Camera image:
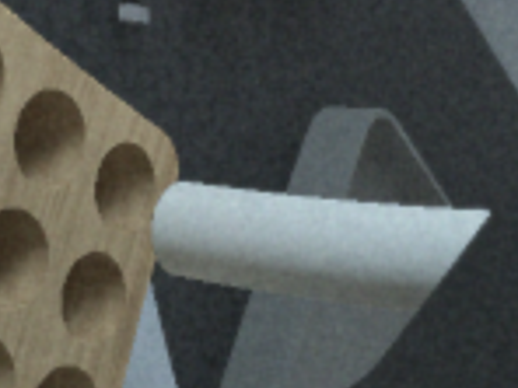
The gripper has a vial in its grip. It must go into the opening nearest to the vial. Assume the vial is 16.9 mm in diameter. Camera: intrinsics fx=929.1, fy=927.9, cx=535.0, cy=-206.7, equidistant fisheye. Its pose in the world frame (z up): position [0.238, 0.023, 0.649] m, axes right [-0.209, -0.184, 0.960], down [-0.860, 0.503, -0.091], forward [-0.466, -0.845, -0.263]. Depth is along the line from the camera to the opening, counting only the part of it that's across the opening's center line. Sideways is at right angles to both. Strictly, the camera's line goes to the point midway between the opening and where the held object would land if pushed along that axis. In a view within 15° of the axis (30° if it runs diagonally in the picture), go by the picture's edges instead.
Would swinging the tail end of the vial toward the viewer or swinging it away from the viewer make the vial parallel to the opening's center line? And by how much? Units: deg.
Toward, 1°
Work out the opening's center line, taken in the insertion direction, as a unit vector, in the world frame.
[0.00, 0.00, -1.00]
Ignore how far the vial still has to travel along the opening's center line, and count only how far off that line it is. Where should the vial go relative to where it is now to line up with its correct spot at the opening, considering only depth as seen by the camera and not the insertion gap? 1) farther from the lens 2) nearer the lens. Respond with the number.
1
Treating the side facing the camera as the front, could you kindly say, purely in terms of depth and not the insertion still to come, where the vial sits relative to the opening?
In front of it
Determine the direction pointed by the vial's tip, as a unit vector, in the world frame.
[0.02, 0.01, -1.00]
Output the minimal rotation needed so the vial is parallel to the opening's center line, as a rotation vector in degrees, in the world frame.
[-1, 1, 0]
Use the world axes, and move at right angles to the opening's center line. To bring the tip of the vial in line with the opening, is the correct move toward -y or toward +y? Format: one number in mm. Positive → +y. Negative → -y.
-6.6
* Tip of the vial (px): (176, 227)
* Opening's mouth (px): (126, 188)
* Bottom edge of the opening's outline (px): (120, 234)
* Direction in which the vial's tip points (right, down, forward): [-0.97, 0.08, 0.24]
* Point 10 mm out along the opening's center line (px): (167, 195)
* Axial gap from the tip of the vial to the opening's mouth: 15.7 mm
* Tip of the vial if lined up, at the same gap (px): (192, 199)
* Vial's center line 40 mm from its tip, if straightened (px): (382, 256)
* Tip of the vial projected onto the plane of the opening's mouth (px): (110, 215)
